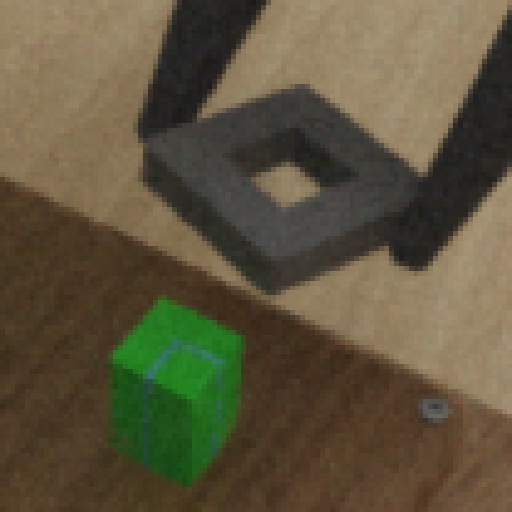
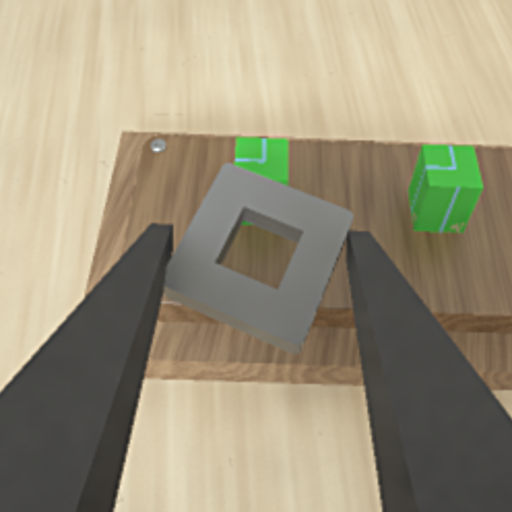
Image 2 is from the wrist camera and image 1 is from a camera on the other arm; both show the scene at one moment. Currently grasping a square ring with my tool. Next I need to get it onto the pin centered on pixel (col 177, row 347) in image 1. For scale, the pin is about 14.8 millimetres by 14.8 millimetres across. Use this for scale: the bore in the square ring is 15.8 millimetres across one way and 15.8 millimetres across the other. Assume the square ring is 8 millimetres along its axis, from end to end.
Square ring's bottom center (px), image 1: (283, 202)
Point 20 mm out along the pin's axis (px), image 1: (180, 258)
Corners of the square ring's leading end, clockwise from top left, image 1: (136, 178), (297, 118), (433, 227), (267, 301)
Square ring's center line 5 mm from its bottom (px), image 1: (287, 178)
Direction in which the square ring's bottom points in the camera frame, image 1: [-0.08, 0.76, 0.65]
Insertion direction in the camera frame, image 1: [-0.01, 0.69, 0.72]
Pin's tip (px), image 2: (261, 158)
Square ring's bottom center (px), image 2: (259, 259)
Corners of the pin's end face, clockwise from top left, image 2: (236, 136), (288, 138), (287, 180), (233, 178)
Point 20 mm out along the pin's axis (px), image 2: (263, 109)
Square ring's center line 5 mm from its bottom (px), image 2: (259, 251)
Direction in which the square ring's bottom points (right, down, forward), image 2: [-0.04, 0.57, 0.82]
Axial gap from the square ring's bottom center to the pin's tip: 3 mm
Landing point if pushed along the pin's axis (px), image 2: (259, 265)
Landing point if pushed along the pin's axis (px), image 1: (282, 215)
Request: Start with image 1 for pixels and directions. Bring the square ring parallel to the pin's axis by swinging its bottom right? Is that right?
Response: Yes
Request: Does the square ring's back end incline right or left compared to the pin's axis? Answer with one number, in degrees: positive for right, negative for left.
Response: +3.4
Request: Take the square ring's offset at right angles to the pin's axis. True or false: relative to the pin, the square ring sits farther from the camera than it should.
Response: True
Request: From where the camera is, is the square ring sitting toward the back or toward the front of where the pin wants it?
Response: back
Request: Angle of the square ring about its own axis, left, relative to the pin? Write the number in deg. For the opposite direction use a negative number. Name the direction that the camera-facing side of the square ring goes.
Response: +22.1
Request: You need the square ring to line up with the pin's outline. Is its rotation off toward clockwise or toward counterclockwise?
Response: It's off toward clockwise.
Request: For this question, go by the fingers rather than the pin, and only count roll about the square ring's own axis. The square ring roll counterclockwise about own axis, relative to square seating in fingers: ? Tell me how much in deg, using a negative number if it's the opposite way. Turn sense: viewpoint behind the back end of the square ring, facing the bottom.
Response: -22.1
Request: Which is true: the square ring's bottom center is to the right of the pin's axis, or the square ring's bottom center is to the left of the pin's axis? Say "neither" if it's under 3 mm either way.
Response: Right
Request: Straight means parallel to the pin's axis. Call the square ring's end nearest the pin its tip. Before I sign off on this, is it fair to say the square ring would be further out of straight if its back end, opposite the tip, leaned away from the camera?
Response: Yes
